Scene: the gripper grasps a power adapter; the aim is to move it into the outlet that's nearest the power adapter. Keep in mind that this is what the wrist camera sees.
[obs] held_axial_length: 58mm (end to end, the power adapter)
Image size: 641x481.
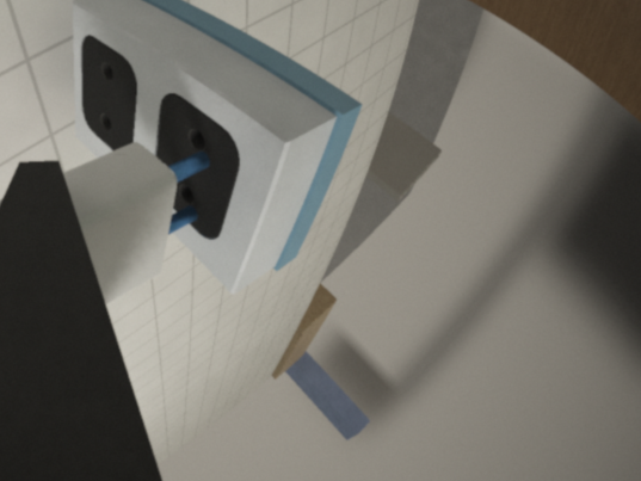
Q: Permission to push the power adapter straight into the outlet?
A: Not yet. Move the power adapter 5.1 mm up in the image and 1.9 mm away from the camera. Then slide it straight in.
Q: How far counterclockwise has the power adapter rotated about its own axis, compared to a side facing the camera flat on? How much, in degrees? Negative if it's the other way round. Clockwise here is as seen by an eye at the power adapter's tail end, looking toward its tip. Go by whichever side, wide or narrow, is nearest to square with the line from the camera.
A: +34.9
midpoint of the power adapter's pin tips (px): (199, 186)
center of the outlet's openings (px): (191, 168)
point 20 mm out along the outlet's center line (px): (130, 197)
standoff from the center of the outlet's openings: 1.6 mm
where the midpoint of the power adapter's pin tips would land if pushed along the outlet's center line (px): (203, 184)
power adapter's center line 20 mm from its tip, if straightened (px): (137, 217)
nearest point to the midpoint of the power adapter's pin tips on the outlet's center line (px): (186, 171)
